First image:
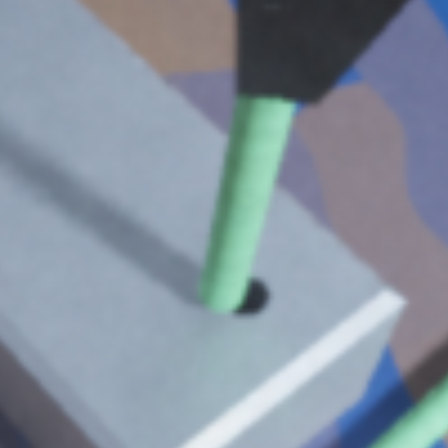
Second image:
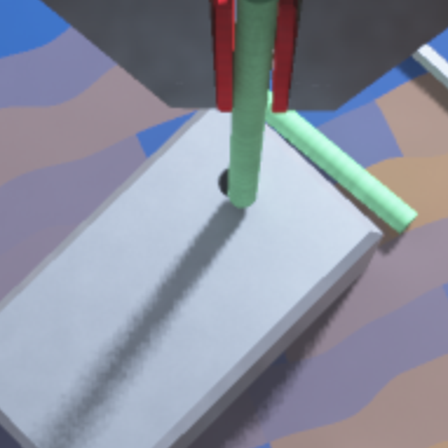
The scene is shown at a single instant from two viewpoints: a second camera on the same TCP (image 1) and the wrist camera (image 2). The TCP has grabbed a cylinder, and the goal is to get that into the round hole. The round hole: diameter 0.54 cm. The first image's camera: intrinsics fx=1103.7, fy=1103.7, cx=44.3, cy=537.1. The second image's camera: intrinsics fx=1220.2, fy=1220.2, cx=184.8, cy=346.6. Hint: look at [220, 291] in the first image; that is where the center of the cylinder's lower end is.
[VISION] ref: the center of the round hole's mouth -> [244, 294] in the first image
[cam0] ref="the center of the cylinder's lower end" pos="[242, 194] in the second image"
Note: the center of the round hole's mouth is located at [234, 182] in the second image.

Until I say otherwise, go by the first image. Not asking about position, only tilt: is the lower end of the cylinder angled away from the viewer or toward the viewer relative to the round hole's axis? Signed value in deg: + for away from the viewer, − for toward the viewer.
1
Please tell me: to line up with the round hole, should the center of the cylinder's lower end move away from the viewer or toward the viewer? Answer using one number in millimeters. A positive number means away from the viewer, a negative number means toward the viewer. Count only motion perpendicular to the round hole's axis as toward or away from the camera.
1.6
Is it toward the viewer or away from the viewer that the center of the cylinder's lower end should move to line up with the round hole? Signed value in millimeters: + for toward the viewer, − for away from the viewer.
-1.6
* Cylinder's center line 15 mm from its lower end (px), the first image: [239, 211]
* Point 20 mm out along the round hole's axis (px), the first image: [266, 181]
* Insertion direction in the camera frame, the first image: [0.06, 0.33, 0.94]
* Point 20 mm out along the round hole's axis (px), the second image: [234, 143]
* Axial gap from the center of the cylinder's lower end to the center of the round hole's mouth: 2.4 mm
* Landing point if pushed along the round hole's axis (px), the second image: [242, 198]
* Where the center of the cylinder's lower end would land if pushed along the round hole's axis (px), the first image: [218, 303]
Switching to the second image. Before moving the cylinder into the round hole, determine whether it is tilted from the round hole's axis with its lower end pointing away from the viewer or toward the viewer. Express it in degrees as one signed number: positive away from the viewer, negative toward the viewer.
-2
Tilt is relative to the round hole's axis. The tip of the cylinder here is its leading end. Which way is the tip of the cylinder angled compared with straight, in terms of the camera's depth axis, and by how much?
Toward the camera, 2°
